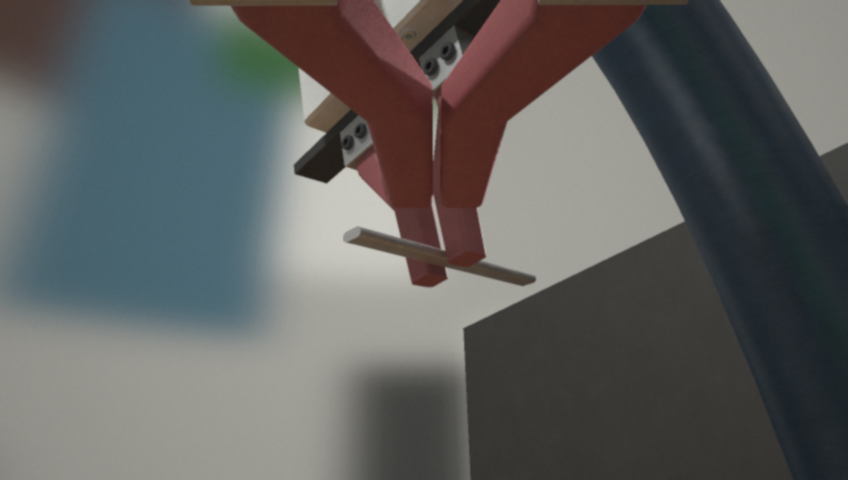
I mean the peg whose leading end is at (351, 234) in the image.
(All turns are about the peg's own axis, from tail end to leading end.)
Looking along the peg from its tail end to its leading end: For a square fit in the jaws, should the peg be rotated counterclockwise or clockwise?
Clockwise
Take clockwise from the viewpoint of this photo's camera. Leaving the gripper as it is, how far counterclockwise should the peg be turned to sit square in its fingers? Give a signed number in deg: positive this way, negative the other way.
7
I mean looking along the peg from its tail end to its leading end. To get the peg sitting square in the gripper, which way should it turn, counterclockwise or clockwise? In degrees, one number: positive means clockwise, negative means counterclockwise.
7
